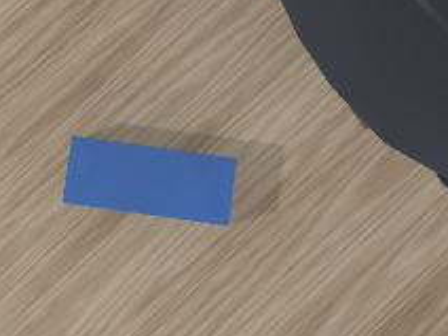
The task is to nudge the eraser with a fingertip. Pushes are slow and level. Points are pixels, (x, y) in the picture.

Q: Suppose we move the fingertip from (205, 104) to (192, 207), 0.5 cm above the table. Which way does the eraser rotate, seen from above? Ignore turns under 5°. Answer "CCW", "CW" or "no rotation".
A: CW
